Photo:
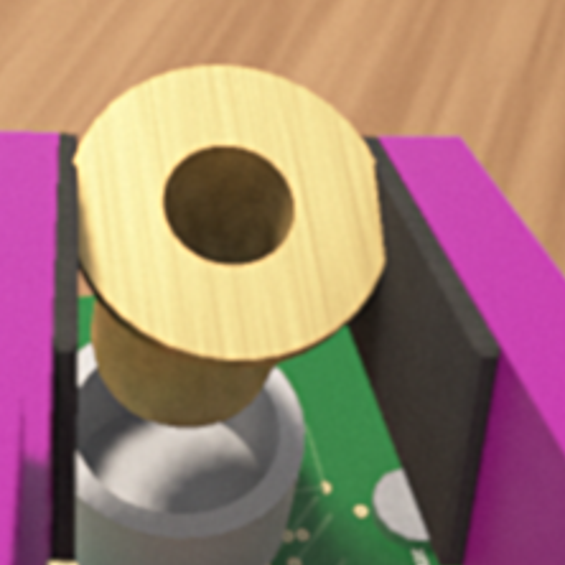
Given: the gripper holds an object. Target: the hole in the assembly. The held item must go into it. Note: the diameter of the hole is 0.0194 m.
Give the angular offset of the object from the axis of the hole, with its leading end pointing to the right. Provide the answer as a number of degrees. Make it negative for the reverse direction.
-4
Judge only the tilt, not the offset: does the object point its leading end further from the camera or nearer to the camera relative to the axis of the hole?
Further
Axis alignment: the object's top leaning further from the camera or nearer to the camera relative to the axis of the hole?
Nearer
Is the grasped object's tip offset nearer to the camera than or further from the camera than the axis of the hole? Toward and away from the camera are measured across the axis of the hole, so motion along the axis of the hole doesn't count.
Further
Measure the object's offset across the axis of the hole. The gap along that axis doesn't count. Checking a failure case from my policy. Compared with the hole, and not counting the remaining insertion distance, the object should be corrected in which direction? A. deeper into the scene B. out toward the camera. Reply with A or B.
B
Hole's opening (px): x=175, y=421
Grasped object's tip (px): x=183, y=338
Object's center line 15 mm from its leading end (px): x=204, y=274
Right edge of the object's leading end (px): x=274, y=351
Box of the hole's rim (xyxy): [71, 339, 279, 514]
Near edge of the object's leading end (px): x=170, y=427
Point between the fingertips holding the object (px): x=212, y=222
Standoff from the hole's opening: 10.8 mm
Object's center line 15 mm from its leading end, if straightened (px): x=196, y=218
